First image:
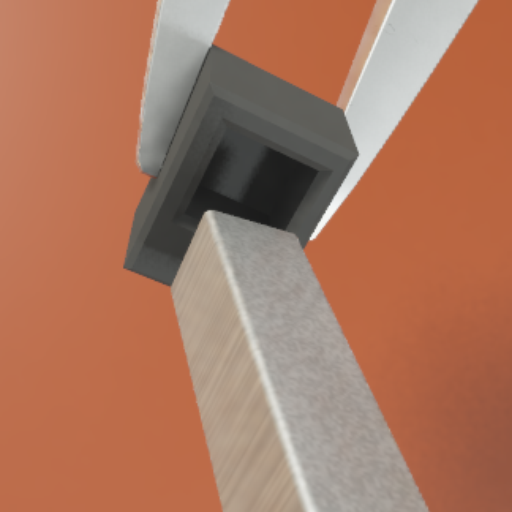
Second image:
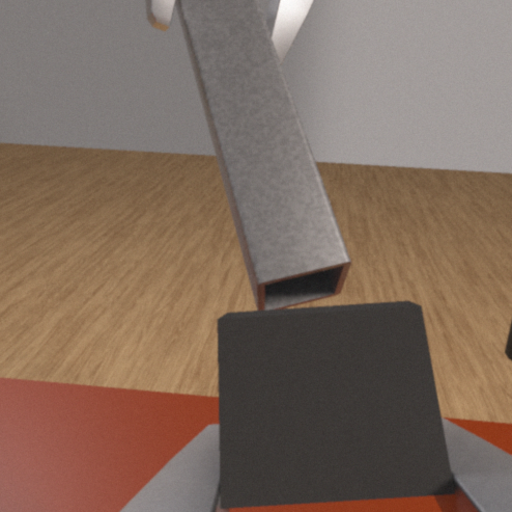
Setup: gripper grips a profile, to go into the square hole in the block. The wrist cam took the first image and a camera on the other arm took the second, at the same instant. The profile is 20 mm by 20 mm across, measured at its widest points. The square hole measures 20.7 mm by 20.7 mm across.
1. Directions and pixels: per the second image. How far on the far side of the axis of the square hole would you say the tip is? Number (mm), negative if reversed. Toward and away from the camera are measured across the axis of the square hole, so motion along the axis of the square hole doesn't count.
10

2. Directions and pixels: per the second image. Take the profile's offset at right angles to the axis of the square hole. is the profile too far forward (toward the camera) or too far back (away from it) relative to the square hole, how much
too far back, 10 mm

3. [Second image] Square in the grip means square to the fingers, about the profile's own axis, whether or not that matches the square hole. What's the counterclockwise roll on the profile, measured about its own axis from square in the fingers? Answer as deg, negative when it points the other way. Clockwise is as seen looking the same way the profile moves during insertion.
-29

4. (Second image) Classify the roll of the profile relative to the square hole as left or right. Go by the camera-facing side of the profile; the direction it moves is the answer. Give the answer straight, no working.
right

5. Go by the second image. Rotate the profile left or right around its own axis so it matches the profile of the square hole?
left

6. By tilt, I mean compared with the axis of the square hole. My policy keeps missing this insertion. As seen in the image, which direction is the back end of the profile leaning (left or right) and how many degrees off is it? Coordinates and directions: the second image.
Left, 12 degrees

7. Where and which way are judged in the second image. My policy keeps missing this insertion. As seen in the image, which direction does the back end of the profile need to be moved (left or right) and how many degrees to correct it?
Right, 12 degrees
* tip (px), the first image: (233, 264)
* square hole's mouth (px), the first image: (251, 196)
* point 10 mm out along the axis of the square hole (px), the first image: (252, 218)
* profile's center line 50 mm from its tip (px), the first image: (298, 446)
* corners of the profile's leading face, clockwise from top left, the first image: (206, 208), (299, 235), (258, 314), (168, 293)
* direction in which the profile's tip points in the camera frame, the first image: [-0.24, -0.60, 0.76]
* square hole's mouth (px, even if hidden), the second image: (311, 332)
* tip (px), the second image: (302, 289)
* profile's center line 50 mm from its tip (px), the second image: (246, 110)
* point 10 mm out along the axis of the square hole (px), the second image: (306, 283)
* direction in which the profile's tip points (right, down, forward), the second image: [0.26, 0.88, -0.39]
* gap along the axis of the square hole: 12 mm
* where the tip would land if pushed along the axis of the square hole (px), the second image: (306, 345)
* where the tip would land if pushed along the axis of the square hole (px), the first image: (233, 235)

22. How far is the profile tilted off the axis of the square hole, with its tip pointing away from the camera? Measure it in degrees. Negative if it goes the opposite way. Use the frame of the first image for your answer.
-5
